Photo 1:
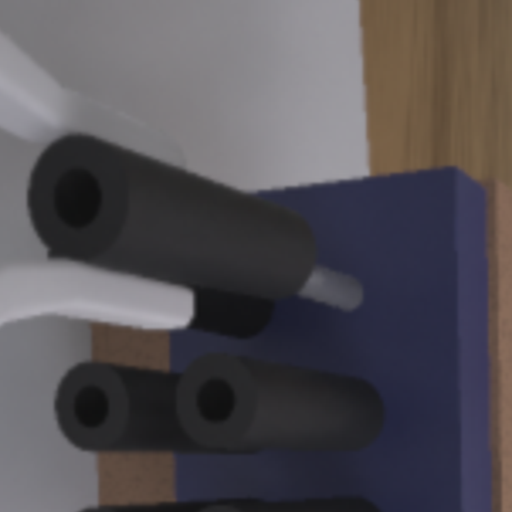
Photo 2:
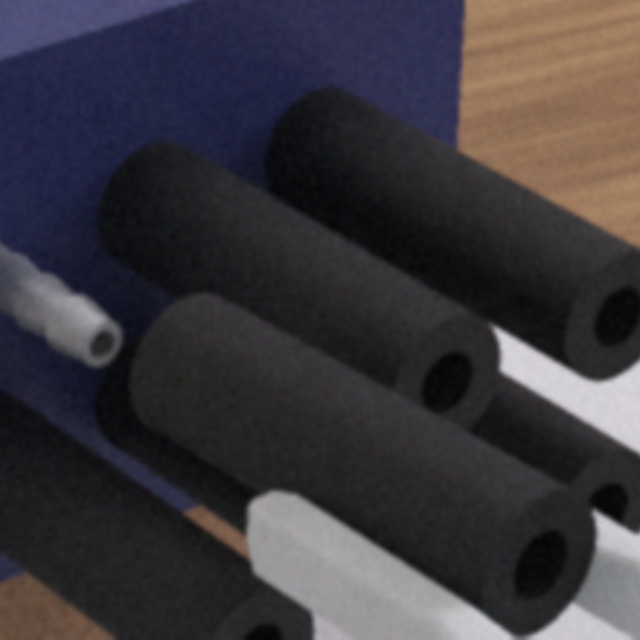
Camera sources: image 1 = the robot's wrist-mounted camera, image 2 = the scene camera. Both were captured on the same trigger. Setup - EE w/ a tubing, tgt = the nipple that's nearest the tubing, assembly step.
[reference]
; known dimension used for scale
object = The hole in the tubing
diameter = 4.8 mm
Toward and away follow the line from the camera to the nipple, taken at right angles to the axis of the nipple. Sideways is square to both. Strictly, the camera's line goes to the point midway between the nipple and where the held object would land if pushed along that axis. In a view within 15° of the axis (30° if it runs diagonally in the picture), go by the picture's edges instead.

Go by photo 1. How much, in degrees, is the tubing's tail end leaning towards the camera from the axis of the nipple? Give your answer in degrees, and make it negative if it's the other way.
2
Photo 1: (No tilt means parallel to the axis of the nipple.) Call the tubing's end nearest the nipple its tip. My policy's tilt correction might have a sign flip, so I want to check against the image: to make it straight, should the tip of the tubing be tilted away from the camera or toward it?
The tip should be tilted toward the camera.
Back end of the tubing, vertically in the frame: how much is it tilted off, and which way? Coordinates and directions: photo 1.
3°, down
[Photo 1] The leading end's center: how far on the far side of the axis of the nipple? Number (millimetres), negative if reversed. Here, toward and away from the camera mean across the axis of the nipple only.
-2.8
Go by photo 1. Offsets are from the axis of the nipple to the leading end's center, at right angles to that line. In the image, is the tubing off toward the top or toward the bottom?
Top
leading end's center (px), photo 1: (277, 253)
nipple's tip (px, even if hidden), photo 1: (292, 274)
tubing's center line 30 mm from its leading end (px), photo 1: (105, 205)
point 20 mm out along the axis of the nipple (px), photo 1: (199, 241)
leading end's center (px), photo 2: (182, 360)
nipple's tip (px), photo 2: (102, 344)
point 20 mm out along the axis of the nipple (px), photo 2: (284, 464)
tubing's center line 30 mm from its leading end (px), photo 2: (499, 541)
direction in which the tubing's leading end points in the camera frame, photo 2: [-0.58, -0.30, 0.75]
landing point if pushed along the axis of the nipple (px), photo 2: (98, 305)
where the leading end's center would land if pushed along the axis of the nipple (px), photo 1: (316, 268)
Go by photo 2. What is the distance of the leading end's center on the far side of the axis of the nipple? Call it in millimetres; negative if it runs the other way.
-2.5
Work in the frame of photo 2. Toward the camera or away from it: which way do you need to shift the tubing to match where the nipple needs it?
Away
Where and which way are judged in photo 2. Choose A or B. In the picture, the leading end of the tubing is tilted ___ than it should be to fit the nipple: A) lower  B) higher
A
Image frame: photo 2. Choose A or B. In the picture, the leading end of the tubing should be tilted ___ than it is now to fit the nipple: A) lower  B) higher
B
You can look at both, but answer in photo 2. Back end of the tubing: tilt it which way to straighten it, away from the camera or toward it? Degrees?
Toward the camera, 2°
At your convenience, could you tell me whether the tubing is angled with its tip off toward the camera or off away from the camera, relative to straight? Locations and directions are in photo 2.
Toward
